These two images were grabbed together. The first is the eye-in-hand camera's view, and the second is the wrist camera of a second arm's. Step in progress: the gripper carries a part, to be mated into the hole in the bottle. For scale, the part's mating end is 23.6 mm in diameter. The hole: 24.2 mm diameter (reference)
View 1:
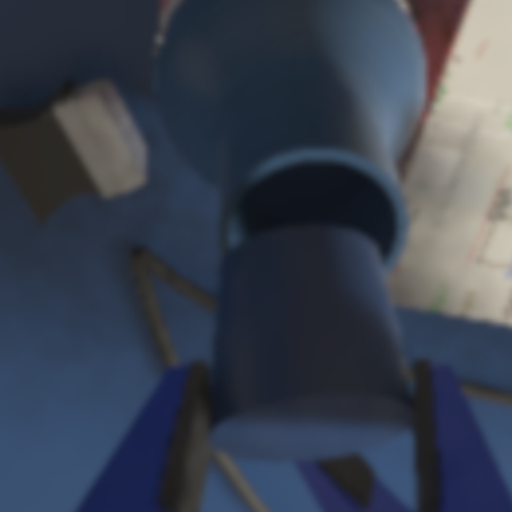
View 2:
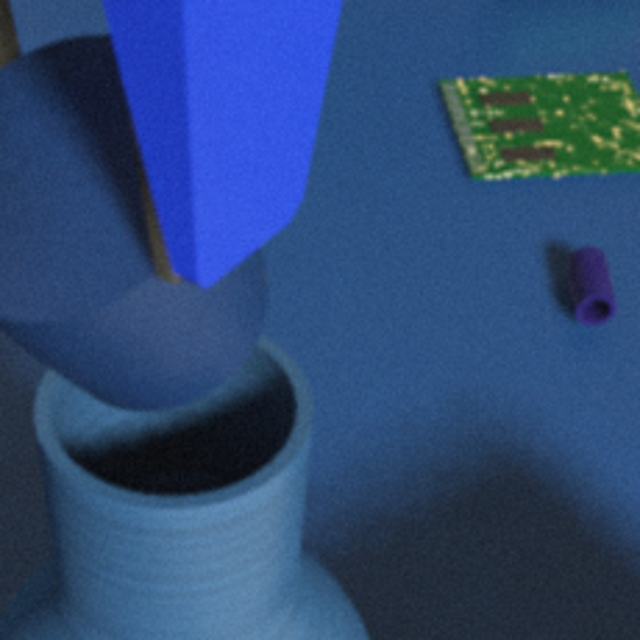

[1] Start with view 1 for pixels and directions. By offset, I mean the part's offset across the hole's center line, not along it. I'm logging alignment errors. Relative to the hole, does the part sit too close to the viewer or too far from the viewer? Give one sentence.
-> It sits too close to the viewer.
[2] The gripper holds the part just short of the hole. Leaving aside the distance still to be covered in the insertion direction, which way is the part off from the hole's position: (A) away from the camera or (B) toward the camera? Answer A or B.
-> B
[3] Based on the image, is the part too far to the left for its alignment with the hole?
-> Yes
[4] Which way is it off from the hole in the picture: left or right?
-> Left
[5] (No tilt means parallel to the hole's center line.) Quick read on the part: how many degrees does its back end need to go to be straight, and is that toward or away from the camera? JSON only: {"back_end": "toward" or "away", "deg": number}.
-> {"back_end": "toward", "deg": 27.8}
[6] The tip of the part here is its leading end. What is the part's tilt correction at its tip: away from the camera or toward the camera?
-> The tip needs 27.8° away from the camera.
